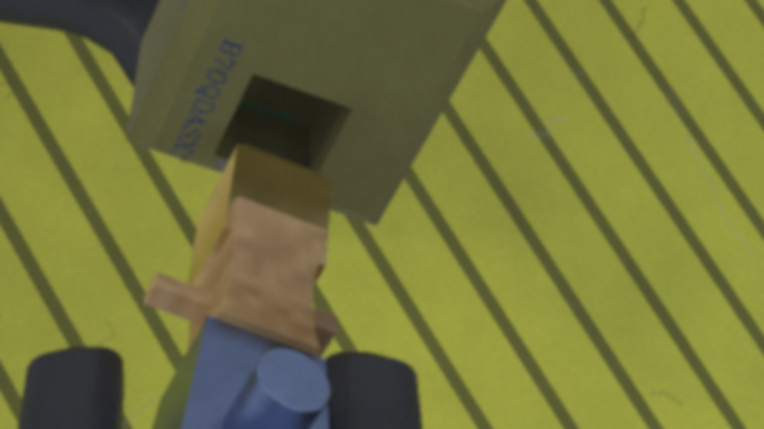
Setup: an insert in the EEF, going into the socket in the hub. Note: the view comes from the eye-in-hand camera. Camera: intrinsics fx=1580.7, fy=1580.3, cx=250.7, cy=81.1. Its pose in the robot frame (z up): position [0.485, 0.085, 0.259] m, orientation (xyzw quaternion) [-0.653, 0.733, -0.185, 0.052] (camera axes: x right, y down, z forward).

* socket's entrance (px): (282, 132)
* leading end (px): (266, 187)
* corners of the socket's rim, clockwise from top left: (253, 73), (352, 108), (310, 188), (213, 155)
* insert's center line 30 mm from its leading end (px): (236, 419)
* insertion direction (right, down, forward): [0.02, -0.55, 0.84]
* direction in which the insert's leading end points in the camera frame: [0.09, -0.56, 0.83]
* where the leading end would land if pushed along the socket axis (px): (268, 114)
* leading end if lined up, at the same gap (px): (281, 205)
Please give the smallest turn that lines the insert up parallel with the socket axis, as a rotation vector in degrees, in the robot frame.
[2, 1, 3]
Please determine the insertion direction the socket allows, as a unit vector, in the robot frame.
[0.77, -0.24, -0.59]
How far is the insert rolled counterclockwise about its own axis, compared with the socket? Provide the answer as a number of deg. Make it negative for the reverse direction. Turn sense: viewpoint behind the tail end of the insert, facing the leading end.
-0.8
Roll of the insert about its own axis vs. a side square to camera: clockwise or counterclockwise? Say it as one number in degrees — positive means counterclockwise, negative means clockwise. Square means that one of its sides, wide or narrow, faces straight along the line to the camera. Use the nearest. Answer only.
-17.4
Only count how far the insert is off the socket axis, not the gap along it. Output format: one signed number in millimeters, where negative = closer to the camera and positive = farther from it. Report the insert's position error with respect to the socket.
-2
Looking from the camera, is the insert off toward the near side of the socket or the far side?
Near side
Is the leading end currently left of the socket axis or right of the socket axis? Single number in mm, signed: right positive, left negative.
-1
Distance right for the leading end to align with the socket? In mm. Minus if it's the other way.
1
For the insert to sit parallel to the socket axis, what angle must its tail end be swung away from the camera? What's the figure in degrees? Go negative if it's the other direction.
-1.0
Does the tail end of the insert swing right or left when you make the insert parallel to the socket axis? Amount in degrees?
right, 3.6°
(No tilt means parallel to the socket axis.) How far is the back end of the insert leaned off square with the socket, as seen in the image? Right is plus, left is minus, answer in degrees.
-3.6°
